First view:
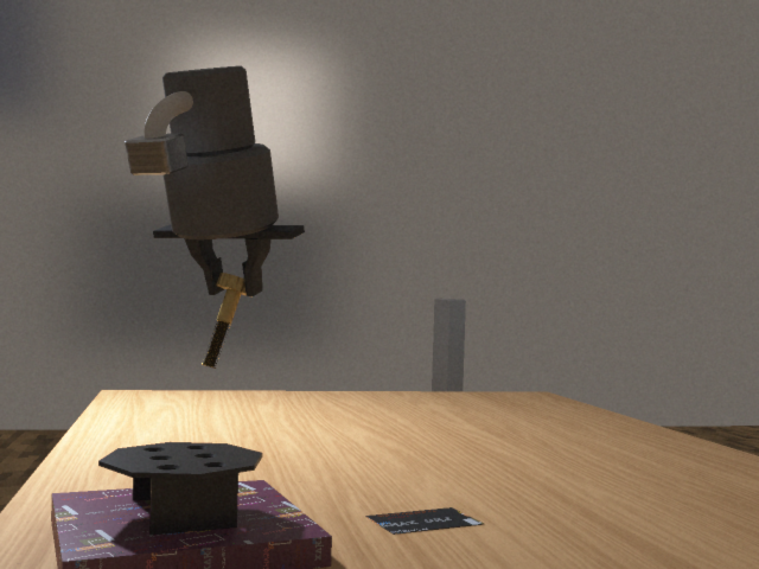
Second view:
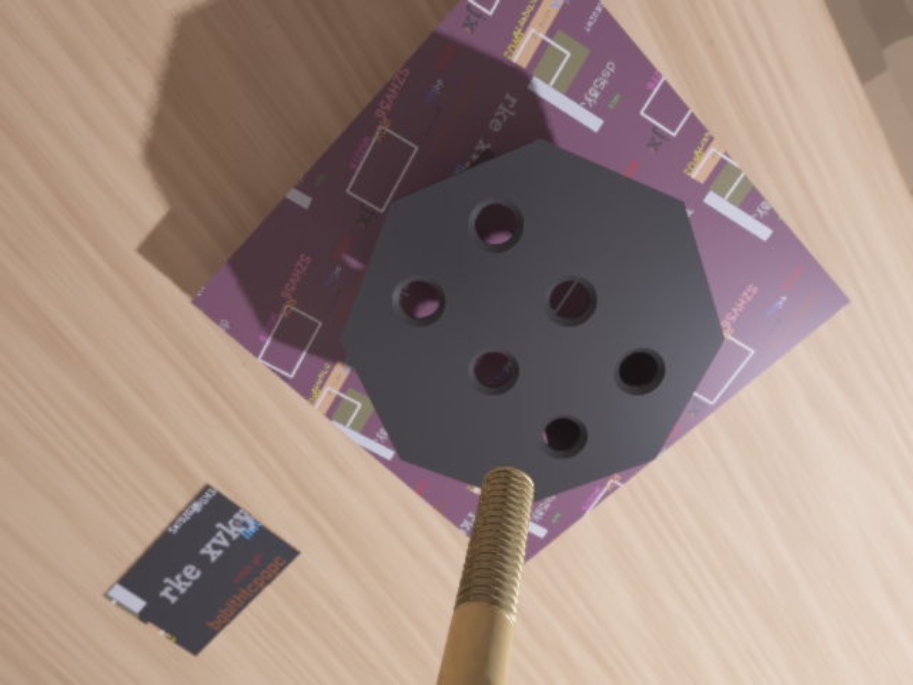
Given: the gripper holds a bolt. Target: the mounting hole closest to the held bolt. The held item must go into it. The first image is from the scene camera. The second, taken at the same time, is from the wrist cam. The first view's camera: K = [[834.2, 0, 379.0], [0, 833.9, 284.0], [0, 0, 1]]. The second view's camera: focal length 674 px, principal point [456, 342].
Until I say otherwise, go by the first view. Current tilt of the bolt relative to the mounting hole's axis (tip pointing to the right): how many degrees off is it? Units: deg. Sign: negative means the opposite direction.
-17

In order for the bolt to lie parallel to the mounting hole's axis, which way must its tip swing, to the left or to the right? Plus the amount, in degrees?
17° right

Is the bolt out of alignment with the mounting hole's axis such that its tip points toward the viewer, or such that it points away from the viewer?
toward

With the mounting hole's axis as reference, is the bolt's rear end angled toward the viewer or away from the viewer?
away
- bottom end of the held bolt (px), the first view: [208, 366]
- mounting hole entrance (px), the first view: [205, 455]
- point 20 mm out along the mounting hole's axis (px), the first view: [206, 429]
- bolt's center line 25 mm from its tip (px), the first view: [219, 335]
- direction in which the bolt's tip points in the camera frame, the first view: [-0.30, 0.95, -0.14]
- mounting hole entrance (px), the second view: [493, 371]
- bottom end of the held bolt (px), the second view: [508, 484]
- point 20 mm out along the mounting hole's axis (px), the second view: [496, 397]
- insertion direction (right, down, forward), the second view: [0.00, -0.34, 0.94]
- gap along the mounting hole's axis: 67.8 mm
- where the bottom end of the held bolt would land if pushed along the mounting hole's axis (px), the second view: [493, 372]
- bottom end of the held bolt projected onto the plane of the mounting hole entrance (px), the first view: [205, 455]
